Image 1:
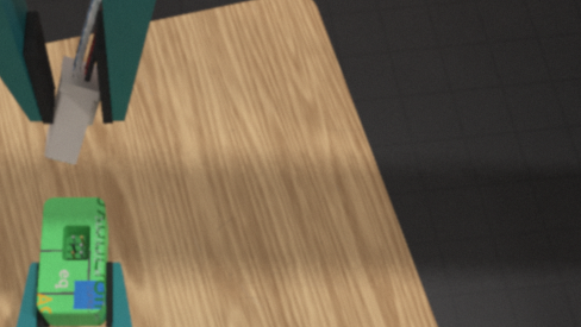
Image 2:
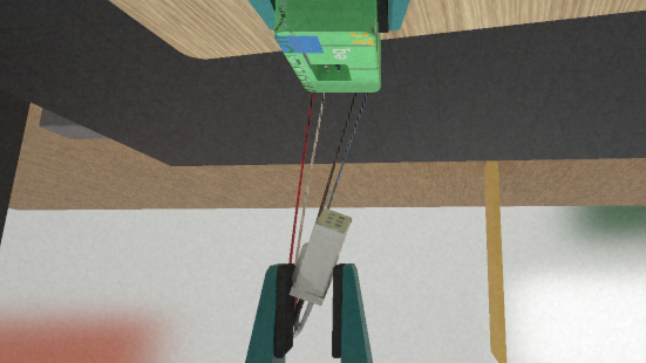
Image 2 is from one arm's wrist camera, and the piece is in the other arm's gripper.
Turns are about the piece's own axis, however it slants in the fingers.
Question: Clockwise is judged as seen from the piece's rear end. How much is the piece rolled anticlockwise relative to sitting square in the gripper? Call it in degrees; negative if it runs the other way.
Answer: 4
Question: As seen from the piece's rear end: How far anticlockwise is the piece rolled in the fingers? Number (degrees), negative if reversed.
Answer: 4
